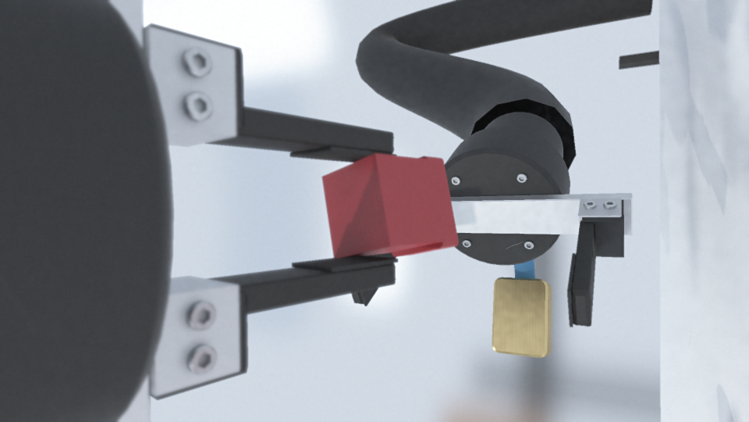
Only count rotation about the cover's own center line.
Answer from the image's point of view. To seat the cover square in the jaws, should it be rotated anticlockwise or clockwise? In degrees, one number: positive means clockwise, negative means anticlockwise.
12
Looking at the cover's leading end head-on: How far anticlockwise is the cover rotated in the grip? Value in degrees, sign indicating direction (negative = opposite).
-12
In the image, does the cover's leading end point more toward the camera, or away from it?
Away
